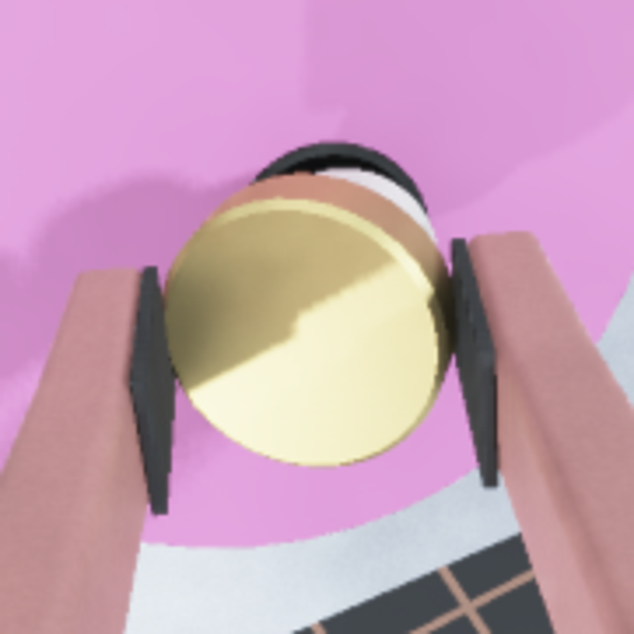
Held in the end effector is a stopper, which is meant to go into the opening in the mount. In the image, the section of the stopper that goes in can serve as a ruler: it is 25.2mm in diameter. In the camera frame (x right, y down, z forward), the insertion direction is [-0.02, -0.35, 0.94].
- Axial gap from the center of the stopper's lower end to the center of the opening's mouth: 13.6 mm
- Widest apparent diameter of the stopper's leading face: 174 px
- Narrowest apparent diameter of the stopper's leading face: 155 px
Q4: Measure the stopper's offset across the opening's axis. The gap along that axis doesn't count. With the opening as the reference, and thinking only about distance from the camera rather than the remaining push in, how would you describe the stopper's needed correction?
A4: Further from the camera
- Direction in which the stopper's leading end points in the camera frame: [0.30, -0.38, 0.88]
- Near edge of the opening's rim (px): (311, 157)
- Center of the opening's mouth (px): (331, 239)
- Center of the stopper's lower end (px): (351, 251)
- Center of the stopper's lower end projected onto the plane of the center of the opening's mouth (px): (342, 218)
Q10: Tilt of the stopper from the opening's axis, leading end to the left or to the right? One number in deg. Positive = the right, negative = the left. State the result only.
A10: 18.4
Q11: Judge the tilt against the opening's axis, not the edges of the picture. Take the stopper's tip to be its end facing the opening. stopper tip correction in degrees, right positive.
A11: -18.4
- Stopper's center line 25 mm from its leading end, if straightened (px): (370, 324)
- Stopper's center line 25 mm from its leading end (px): (303, 330)
